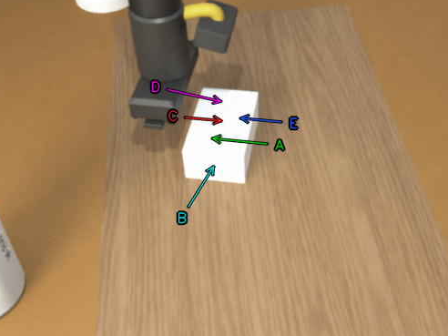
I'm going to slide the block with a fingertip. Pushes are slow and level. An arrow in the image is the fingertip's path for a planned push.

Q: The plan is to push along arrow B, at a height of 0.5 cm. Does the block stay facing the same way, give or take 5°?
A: Yes.
